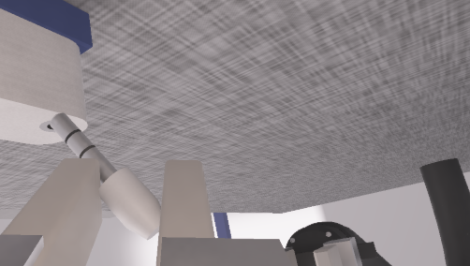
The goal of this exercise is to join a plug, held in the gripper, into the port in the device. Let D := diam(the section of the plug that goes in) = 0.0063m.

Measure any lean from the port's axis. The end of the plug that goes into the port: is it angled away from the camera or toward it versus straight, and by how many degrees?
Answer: Away from the camera, 13°

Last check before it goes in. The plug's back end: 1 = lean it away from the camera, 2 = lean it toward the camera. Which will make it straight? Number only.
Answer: 1

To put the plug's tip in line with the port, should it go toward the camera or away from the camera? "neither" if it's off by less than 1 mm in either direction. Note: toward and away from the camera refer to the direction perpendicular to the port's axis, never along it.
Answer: away

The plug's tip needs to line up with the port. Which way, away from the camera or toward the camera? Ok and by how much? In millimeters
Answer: away, 13.6 mm

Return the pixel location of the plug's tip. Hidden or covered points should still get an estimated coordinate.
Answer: [56, 118]

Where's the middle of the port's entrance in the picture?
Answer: [57, 126]

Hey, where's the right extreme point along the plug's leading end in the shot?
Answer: [62, 115]

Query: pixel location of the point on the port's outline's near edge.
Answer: [56, 122]

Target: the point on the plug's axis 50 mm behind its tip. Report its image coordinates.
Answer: [156, 228]

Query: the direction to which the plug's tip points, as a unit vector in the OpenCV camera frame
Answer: [-0.68, -0.69, 0.26]

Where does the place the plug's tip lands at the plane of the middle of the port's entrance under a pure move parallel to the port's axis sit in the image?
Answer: [56, 110]

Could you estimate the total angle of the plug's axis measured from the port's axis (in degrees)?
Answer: 33 degrees
